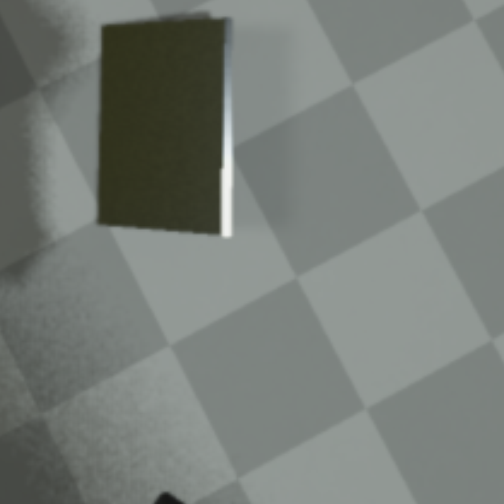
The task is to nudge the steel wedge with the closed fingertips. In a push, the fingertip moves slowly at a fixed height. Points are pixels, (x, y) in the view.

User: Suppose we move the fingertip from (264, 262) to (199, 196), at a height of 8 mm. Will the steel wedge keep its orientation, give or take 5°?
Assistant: No
